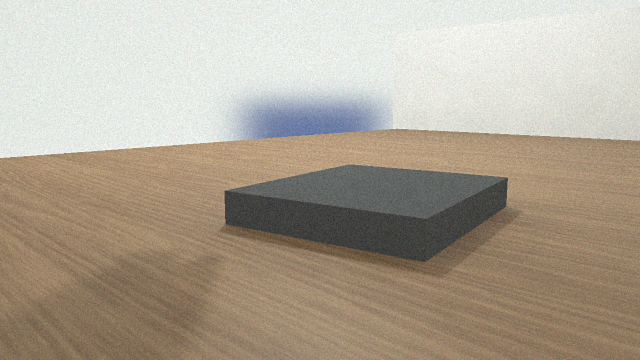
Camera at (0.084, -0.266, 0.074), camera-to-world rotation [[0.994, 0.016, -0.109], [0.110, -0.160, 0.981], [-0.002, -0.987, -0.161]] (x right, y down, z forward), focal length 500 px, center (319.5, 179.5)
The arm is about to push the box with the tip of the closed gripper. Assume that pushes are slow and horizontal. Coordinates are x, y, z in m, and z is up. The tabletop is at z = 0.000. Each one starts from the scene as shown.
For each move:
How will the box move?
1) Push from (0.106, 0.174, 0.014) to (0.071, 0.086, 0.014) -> It slides, and turns counterclockwise by about 10° (seen from above).
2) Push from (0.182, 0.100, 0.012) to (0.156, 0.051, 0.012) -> It slides, and turns clockwise by about 15° (seen from above).
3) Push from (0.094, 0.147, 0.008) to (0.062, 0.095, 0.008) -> It slides, and turns counterclockwise by about 20° (seen from above).
